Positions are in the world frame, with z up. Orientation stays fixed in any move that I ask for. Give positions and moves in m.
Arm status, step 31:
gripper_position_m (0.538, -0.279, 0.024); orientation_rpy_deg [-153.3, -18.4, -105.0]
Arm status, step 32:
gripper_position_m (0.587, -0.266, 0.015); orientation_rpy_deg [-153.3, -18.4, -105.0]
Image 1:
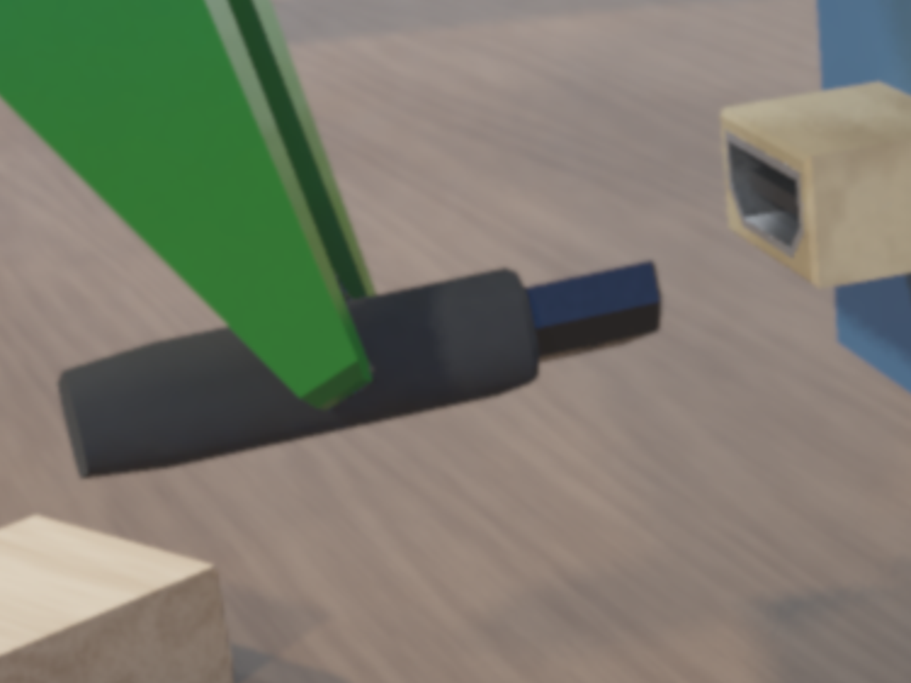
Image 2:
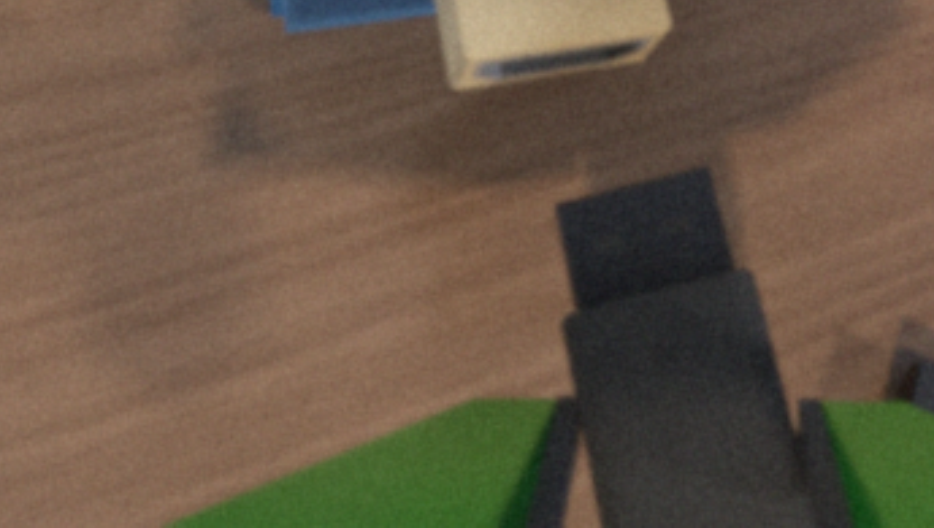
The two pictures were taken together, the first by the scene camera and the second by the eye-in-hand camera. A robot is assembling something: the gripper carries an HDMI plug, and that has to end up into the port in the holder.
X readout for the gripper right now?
0.587

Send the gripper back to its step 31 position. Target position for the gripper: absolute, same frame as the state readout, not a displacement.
(0.538, -0.279, 0.024)
